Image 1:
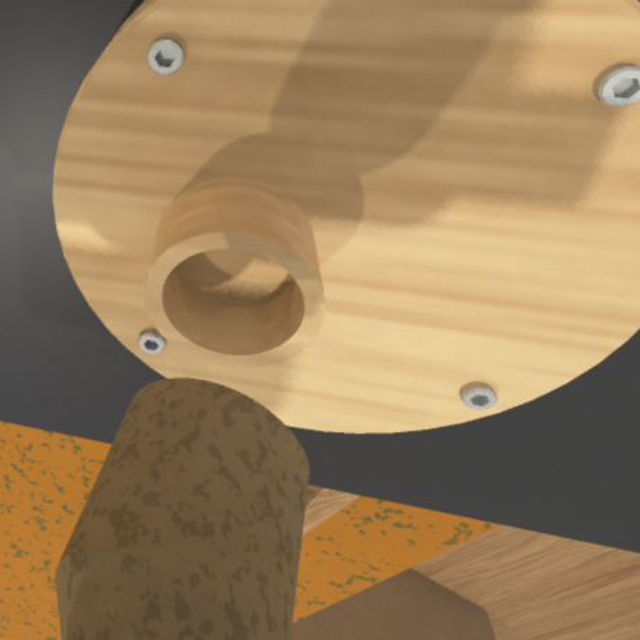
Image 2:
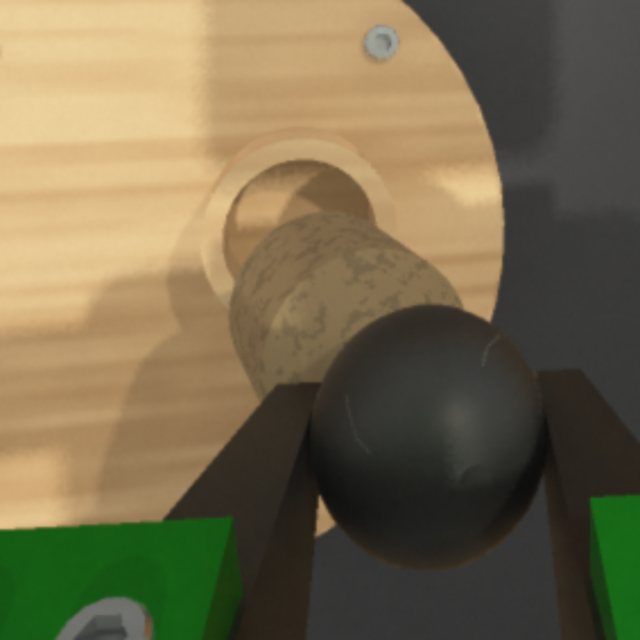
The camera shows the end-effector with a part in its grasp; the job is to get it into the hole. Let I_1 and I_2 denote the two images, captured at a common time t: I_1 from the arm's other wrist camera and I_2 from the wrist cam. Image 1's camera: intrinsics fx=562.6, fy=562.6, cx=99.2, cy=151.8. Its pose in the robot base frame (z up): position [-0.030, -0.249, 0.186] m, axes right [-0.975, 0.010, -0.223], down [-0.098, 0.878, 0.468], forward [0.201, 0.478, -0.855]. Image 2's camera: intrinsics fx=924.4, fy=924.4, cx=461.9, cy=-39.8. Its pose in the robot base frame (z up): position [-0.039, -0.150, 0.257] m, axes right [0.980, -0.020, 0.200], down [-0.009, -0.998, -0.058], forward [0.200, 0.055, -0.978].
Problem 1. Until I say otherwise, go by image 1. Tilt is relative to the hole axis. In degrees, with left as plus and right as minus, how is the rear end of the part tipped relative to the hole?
+10.8°
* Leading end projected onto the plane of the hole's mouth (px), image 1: [222, 294]
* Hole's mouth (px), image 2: [300, 236]
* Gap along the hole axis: 27 mm
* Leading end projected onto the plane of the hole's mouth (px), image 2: [312, 248]
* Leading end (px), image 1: [213, 443]
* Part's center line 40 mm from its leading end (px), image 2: [438, 441]
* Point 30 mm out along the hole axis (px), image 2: [308, 295]
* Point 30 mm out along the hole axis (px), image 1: [225, 482]
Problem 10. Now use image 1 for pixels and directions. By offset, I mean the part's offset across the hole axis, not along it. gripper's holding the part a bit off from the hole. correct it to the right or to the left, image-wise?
to the right
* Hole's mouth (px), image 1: [231, 304]
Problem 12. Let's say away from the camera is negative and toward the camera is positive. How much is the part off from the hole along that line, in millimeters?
+2 mm
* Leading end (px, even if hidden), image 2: [320, 302]
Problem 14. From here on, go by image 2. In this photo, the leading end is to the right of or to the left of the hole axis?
Right
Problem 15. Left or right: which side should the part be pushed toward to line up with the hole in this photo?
left
